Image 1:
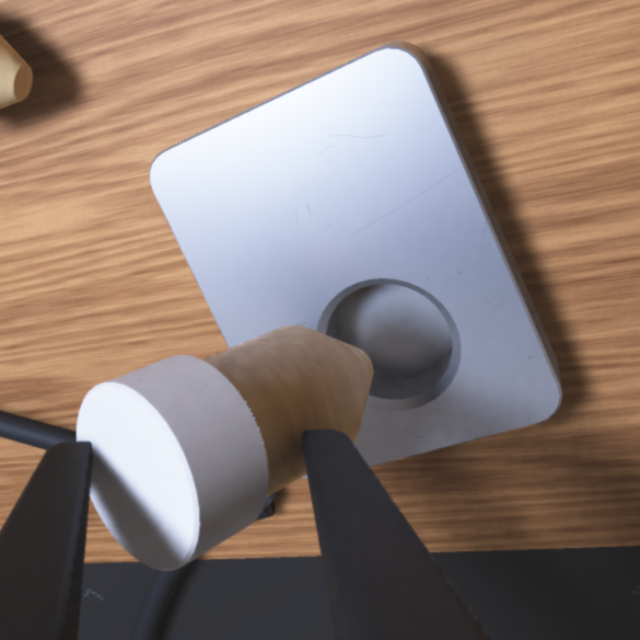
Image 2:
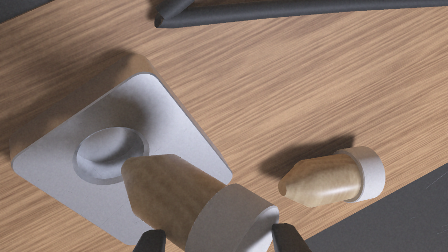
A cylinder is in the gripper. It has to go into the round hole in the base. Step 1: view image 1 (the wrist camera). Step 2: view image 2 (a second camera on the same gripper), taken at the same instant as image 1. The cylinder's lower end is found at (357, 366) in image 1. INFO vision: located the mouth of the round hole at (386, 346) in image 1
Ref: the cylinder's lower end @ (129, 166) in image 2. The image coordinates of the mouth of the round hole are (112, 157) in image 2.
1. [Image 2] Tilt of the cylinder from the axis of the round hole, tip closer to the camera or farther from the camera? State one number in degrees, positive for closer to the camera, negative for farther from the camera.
3
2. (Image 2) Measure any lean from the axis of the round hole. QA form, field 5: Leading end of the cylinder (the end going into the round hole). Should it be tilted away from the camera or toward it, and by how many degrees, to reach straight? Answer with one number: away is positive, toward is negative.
3°
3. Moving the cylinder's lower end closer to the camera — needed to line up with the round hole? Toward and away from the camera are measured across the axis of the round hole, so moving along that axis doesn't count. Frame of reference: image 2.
no
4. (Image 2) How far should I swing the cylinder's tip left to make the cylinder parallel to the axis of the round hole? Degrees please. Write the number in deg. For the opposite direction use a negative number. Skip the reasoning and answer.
-28
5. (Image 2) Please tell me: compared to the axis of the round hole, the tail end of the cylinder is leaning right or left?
right
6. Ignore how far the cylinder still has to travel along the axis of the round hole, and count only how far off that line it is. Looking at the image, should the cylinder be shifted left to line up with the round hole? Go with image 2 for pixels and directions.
Yes
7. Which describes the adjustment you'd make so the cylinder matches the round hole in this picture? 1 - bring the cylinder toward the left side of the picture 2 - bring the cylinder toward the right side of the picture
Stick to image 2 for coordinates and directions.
1
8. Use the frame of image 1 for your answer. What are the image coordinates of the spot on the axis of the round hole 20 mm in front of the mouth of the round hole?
(371, 392)
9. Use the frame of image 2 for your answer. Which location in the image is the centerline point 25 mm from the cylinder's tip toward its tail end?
(182, 202)
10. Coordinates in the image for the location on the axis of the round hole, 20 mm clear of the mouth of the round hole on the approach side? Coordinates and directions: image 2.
(125, 197)
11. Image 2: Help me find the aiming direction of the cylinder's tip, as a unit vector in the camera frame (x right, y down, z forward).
[-0.78, -0.41, 0.46]
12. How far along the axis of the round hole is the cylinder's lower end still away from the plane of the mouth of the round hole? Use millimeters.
8 mm
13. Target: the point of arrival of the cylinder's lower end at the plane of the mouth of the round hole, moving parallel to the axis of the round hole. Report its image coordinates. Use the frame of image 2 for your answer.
(123, 151)
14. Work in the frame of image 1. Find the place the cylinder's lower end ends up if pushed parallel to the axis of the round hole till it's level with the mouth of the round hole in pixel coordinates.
(363, 349)
